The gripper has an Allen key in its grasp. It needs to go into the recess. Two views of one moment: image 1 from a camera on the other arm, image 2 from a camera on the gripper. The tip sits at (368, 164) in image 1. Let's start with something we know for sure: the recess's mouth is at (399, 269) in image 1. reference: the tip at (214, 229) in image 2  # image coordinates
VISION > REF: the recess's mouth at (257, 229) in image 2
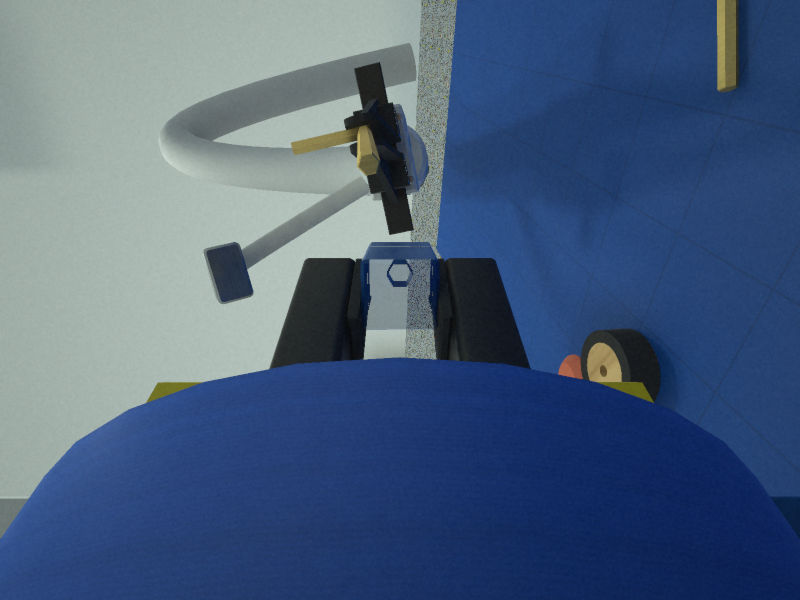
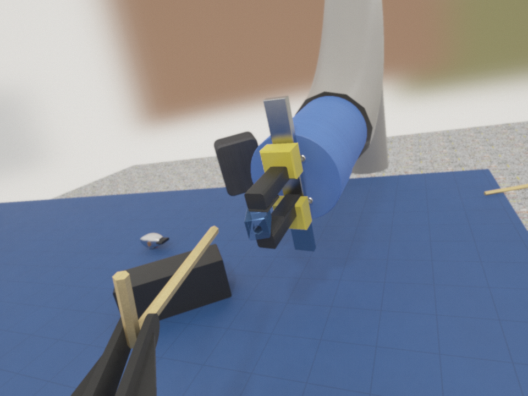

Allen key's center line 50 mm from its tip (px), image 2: (174, 283)
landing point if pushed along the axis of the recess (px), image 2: (216, 225)
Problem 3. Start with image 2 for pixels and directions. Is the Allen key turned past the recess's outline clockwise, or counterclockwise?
clockwise
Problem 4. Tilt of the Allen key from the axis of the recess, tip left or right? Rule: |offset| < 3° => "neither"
right
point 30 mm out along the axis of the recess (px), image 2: (253, 261)
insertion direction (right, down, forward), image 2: [0.05, -0.47, 0.88]
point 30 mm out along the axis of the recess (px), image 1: (399, 250)
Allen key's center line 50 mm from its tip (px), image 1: (365, 141)
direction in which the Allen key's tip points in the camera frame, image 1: [0.09, 0.43, -0.90]
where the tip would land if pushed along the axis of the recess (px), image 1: (367, 163)
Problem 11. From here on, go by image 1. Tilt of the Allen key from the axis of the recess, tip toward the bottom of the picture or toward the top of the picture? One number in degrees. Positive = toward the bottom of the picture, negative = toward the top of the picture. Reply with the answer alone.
10.5
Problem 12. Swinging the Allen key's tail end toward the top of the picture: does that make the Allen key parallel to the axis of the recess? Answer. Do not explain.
no
